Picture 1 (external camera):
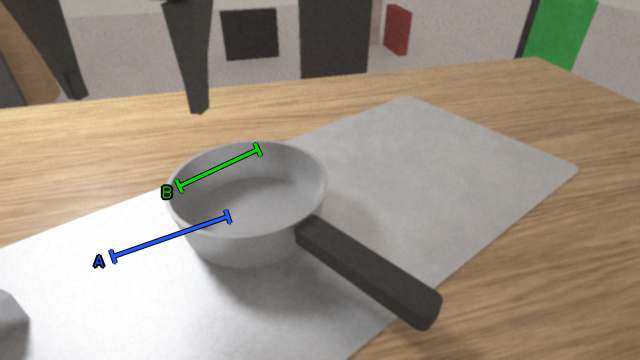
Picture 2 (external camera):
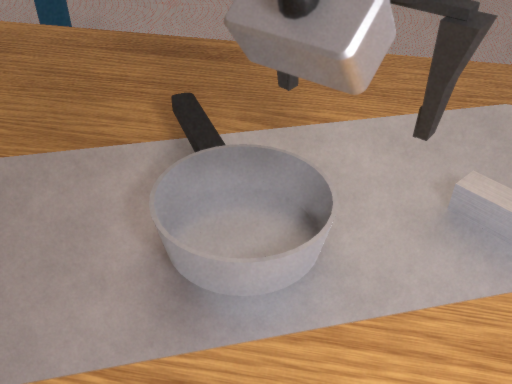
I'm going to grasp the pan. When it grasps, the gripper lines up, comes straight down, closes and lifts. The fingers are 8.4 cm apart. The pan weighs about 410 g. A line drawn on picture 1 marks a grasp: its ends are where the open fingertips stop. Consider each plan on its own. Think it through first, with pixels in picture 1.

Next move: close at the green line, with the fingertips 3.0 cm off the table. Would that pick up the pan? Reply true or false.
Open fingertips: (179, 186) and (257, 149)
Way in: a finger hits the pan at (261, 142).
Answer: false

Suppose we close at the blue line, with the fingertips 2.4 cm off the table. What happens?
Open fingertips: (112, 256) and (227, 216)
Way in: clear.
The fingers overlap it by 1.6 cm from their tips.
Width at the pads: 0.9 cm
Once gripped, the pads press on it about 15° from head-on.
Weight: about 410 g
Center of mass: (258, 208), 6.4 cm horizontally from the middle of where it's gripped
That's more twist than the pads can resist.
Answer: It swings in the fingers, since they grip too far from its center of mass.
